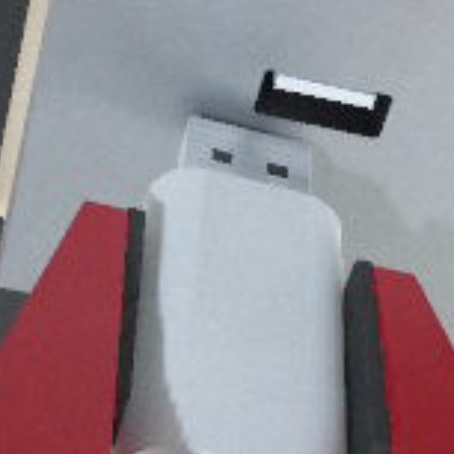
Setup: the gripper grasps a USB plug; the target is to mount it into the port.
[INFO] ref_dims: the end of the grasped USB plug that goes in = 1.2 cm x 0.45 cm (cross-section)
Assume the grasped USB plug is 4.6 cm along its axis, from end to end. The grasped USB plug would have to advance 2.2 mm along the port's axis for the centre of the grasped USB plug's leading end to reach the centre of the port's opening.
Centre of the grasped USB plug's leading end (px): [245, 147]
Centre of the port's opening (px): [323, 104]
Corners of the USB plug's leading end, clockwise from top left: [190, 113], [312, 144], [298, 181], [178, 151]
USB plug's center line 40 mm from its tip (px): [227, 446]
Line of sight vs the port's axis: 33°
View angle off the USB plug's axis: 34°
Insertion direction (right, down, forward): [0.00, -0.62, 0.78]
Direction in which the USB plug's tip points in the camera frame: [0.03, -0.62, 0.79]
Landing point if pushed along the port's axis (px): [245, 135]
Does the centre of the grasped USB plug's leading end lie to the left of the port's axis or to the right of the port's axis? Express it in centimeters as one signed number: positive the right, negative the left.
-0.8
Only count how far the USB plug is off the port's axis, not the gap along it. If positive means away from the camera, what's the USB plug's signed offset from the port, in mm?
+3 mm
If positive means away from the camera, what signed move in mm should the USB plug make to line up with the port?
-3 mm
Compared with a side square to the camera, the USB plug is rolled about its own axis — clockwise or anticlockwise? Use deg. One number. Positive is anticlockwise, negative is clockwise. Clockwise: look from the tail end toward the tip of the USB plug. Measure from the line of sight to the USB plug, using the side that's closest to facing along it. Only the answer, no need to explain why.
-13
